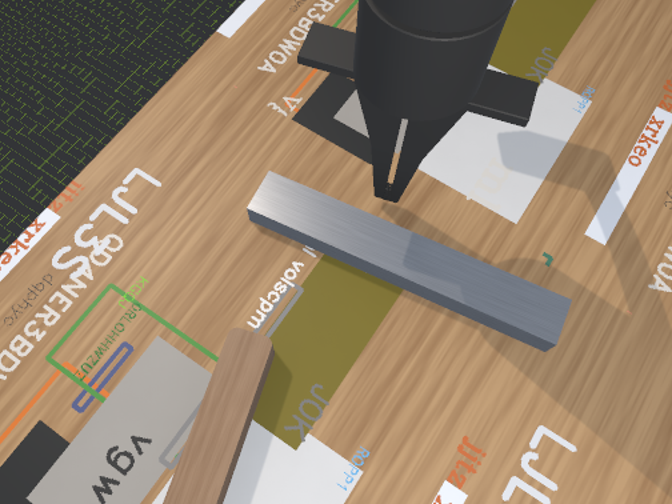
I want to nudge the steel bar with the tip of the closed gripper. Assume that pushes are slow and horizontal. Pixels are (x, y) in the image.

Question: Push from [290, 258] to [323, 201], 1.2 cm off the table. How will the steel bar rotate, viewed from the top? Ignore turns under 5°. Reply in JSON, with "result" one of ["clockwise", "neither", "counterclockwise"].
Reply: {"result": "clockwise"}
